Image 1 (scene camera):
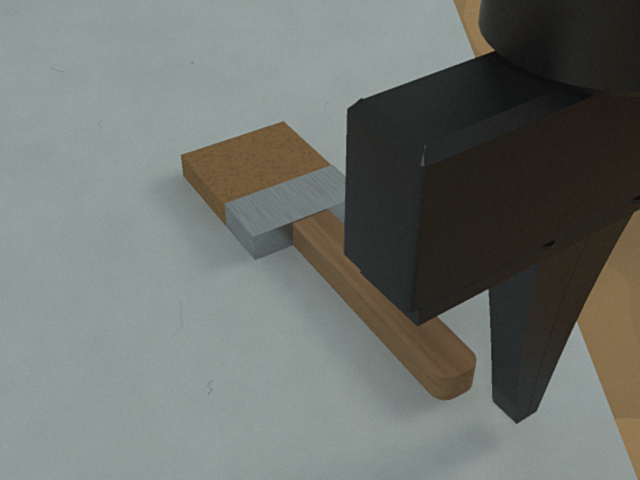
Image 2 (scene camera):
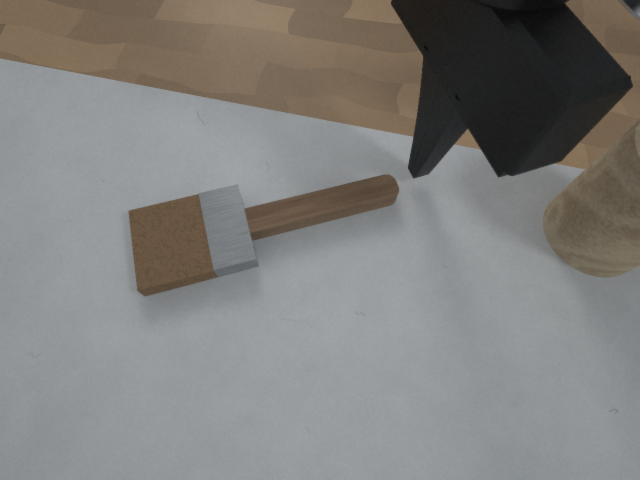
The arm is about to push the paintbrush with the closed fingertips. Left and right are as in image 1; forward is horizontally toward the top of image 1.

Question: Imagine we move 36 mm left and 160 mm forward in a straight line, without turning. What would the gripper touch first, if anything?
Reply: The paintbrush
